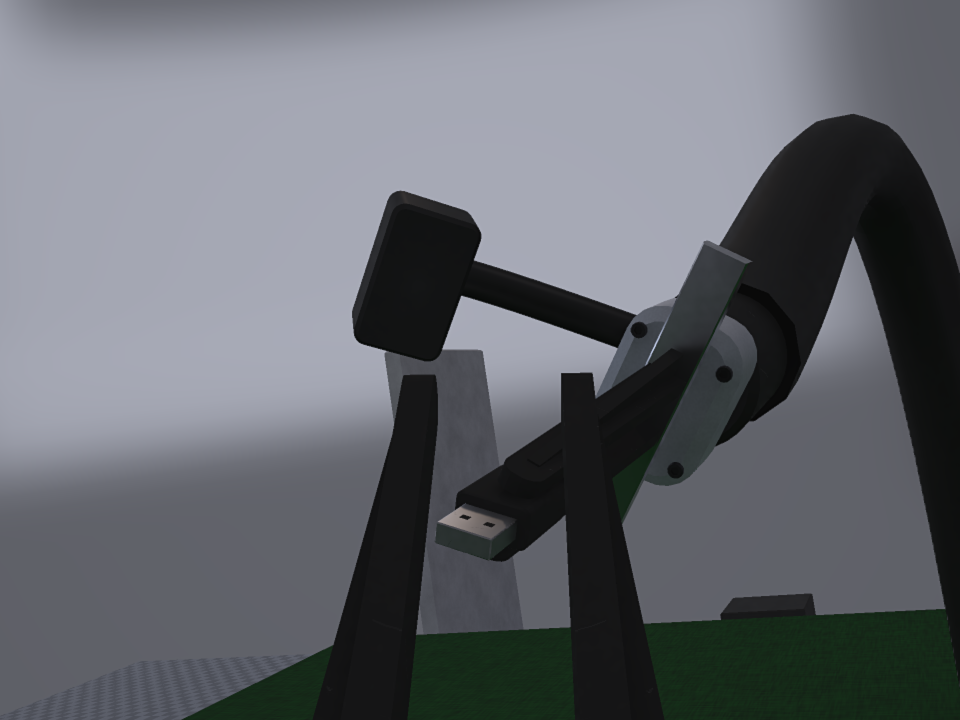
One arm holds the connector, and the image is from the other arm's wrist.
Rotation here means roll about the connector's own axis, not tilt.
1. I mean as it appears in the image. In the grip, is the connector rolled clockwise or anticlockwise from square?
Anticlockwise

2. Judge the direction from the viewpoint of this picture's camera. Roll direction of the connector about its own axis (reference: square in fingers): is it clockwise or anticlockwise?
Anticlockwise

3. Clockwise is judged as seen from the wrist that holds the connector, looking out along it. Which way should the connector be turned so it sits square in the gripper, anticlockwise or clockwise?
Anticlockwise

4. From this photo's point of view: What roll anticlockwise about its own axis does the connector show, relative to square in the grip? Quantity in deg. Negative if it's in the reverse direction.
16

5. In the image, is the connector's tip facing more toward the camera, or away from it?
Toward
